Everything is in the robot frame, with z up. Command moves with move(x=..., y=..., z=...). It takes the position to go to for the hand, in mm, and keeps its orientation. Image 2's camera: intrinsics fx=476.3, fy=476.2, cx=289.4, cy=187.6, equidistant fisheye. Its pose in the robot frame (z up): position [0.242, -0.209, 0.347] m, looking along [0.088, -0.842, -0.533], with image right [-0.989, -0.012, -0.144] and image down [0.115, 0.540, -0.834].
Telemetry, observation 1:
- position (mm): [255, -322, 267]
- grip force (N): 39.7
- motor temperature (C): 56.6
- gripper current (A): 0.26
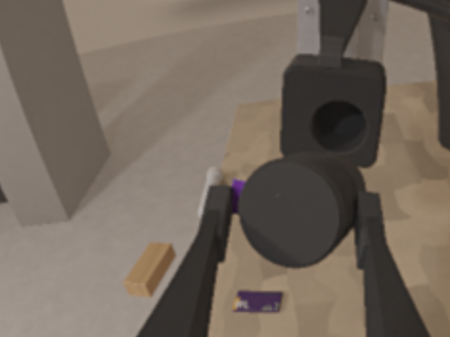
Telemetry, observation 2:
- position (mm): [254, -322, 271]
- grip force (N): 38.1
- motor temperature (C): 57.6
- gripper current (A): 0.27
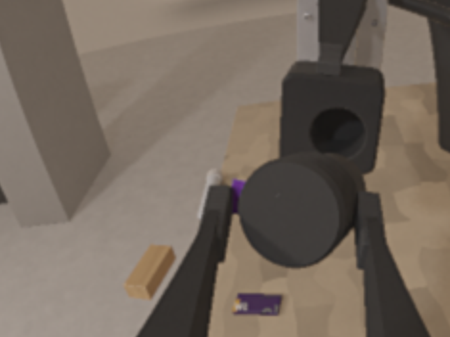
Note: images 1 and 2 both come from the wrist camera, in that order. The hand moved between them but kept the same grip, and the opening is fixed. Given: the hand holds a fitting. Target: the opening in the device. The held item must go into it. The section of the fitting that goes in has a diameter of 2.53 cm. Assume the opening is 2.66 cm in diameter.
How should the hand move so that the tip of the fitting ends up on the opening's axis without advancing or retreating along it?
move(x=257, y=-322, z=265)
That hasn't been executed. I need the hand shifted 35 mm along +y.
move(x=254, y=-287, z=271)
